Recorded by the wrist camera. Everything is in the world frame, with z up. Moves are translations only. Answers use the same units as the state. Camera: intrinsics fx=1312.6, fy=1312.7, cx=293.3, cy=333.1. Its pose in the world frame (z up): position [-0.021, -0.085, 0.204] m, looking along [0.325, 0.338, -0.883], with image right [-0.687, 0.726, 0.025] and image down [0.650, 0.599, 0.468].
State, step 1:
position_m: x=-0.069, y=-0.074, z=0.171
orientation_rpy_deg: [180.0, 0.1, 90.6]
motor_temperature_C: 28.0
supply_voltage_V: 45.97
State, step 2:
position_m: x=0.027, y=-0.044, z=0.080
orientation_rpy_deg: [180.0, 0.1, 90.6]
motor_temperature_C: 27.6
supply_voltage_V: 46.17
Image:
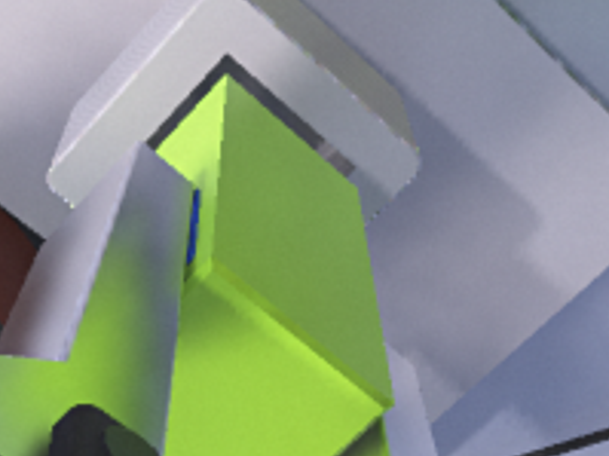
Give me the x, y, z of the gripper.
x=0.027, y=-0.044, z=0.080

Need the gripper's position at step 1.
x=-0.069, y=-0.074, z=0.171
